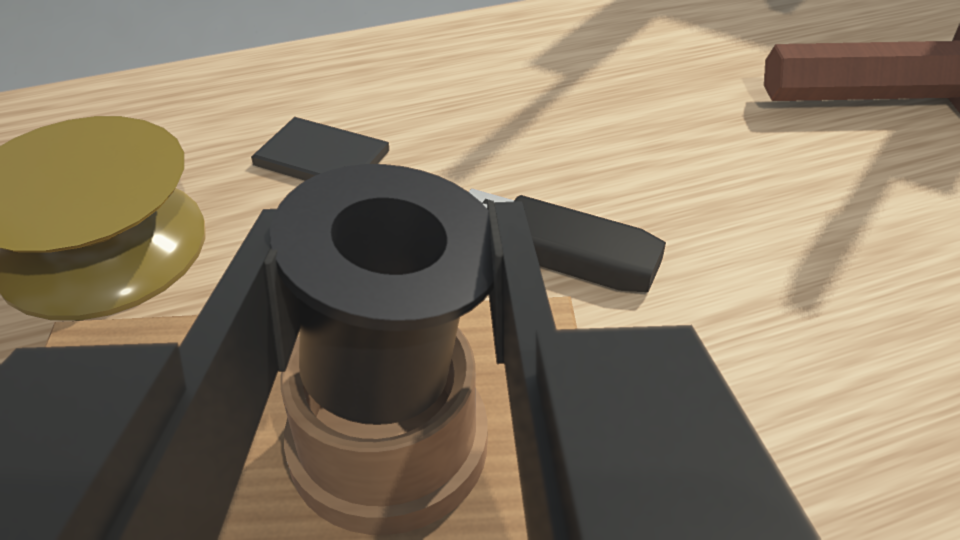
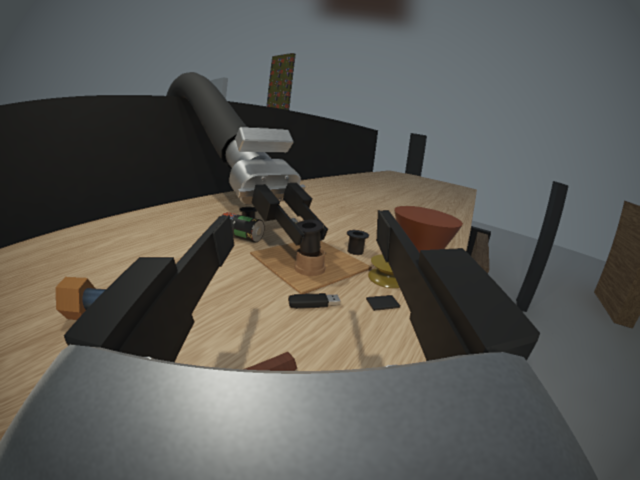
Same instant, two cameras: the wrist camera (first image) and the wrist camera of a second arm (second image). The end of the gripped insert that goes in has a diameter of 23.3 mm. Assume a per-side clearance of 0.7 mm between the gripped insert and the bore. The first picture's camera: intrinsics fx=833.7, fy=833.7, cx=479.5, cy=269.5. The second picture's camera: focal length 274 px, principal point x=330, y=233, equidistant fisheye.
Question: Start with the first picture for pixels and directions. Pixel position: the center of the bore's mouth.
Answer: x=378, y=368
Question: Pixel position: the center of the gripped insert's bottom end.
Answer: x=374, y=363
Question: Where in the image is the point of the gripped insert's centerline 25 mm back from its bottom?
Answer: x=388, y=246
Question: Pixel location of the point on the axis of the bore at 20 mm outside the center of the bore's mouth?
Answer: x=366, y=280
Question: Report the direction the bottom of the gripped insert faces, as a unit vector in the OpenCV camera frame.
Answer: [-0.16, 0.72, 0.68]
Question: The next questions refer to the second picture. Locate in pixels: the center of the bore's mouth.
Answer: x=311, y=251
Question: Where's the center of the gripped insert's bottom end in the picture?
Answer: x=310, y=247
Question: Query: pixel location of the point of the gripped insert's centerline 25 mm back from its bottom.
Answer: x=309, y=227
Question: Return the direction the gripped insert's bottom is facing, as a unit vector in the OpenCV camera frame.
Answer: [0.02, 0.90, 0.44]
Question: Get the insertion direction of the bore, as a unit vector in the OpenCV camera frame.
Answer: [-0.10, 0.94, 0.34]
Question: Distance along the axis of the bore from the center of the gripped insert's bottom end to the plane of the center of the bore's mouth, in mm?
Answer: 3.8 mm
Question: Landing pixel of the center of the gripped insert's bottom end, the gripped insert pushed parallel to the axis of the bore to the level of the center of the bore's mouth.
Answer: x=310, y=250
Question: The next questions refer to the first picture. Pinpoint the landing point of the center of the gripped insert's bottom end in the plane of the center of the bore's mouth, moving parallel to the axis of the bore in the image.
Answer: x=376, y=378
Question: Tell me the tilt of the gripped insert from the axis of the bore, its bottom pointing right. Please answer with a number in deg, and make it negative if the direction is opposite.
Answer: -9
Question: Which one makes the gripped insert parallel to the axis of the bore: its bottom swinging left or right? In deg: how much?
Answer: right, 9 degrees
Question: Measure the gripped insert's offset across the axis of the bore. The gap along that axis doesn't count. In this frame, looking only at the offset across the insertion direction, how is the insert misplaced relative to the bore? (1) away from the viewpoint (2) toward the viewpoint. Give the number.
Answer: 2
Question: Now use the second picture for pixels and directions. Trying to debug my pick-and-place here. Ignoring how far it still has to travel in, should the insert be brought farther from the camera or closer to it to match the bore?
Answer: Closer
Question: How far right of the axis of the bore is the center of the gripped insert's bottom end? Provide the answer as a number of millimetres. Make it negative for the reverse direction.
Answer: -1.3
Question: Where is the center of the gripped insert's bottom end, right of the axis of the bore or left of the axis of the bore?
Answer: left
